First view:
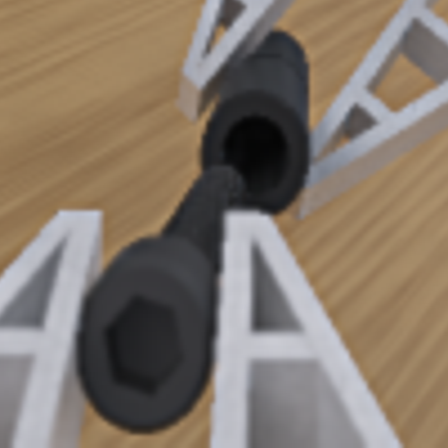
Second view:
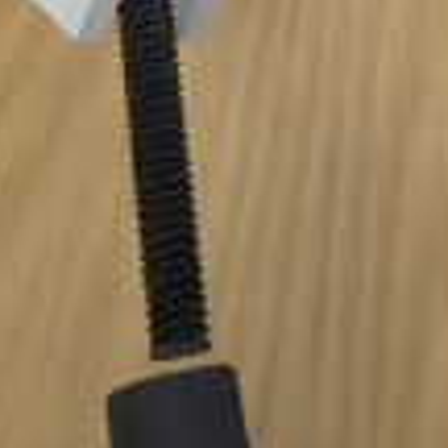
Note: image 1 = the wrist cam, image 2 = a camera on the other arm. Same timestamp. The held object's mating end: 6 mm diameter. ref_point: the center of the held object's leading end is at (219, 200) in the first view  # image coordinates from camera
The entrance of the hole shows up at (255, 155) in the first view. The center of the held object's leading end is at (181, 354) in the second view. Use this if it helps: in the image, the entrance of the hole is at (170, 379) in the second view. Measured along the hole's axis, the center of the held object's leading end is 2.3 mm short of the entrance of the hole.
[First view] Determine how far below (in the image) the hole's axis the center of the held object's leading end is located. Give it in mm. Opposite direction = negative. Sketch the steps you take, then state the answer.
Tip at (219, 200), hole at (255, 155)
Gap along the axis ≈ 2.3 mm
Pushed straight in, it lands at (220, 194)
Its miss has a component of 39.8 px down in the image
Scale that way ≈ 11.83 px/mm
Offset = 39.8 / 11.83 = 3.4 mm
Final answer: 3.4
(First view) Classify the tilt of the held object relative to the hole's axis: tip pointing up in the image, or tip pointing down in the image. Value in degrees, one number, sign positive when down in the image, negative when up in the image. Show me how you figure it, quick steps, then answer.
Tip at (219, 200)
30 mm back along its center line: (175, 283)
If it were straight, that would be at (192, 298)
The difference has a component of 14.7 px up in the image
At about 16.43 px/mm, that's 14.7 / 16.43 = 0.9 mm
Its back end leans asin(0.9 / 30) = 2° that way, so its tip points down in the image
Final answer: 2
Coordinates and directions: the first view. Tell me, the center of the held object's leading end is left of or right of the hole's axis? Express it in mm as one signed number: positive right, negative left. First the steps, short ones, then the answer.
Tip at (219, 200), hole at (255, 155)
Gap along the axis ≈ 2.3 mm
Pushed straight in, it lands at (220, 194)
Its miss has a component of 33.9 px left
Scale that way ≈ 9.96 px/mm
Offset = 33.9 / 9.96 = 3.4 mm
Final answer: -3.4
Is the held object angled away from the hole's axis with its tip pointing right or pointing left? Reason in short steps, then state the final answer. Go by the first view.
Tip at (219, 200)
30 mm back along its center line: (175, 283)
If it were straight, that would be at (192, 298)
The difference has a component of 16.9 px left
At about 13.38 px/mm, that's 16.9 / 13.38 = 1.3 mm
Its back end leans asin(1.3 / 30) = 2° that way, so its tip points right
Final answer: Right
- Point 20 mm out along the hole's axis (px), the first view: (245, 203)
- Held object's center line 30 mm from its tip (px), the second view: (148, 45)
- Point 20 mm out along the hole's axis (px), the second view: (136, 152)
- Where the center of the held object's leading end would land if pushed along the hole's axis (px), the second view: (185, 382)
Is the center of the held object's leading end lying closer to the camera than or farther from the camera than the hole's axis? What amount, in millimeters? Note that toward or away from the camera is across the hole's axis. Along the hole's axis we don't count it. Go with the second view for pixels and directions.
Farther, 4.6 mm
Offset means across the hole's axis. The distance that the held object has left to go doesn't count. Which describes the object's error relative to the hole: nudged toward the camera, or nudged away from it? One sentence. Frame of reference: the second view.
It's nudged away from the camera.
